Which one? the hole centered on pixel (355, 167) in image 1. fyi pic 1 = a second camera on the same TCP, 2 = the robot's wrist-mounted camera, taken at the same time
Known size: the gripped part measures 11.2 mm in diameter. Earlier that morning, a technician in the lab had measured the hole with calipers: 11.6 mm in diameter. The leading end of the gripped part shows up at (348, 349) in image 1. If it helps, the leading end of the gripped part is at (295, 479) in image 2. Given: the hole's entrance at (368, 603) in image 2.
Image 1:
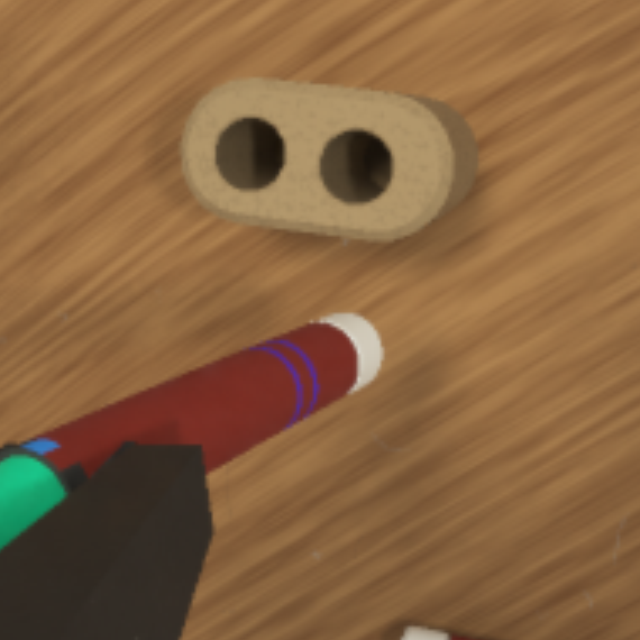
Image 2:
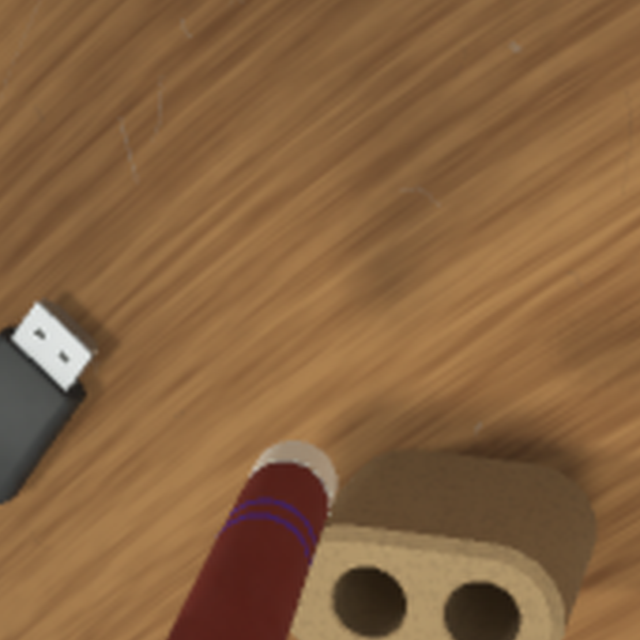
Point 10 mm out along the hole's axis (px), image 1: (341, 170)
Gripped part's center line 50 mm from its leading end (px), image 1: (167, 437)
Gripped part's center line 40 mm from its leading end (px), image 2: (242, 606)
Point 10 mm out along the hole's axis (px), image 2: (349, 632)
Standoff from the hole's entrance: 17.3 mm
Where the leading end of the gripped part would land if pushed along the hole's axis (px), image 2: (335, 439)
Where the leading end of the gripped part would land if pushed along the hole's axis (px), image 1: (371, 328)

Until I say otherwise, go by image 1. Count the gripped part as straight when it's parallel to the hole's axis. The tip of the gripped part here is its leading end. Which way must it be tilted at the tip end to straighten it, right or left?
left

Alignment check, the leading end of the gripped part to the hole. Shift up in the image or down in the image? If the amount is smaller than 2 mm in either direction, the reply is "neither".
Up

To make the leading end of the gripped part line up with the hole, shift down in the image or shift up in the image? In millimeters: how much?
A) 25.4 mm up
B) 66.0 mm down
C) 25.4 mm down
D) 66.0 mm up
A

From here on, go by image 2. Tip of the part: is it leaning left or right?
Left.
